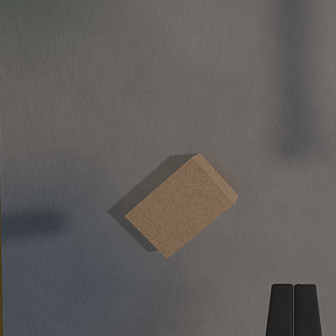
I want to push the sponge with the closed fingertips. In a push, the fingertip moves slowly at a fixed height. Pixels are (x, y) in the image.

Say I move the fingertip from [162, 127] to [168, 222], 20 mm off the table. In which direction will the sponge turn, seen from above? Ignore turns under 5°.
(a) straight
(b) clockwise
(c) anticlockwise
c
